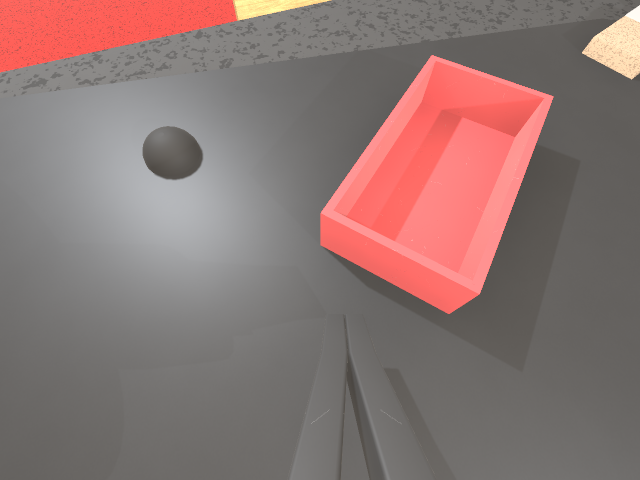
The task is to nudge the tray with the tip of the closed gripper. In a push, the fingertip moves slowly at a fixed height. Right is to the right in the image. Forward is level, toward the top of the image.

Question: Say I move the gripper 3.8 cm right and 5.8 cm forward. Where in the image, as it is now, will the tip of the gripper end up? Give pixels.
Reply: [417, 207]

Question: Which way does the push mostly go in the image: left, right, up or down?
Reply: up

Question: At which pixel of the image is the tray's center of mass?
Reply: [436, 174]

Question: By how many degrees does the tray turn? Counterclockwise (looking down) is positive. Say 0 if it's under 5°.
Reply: 0
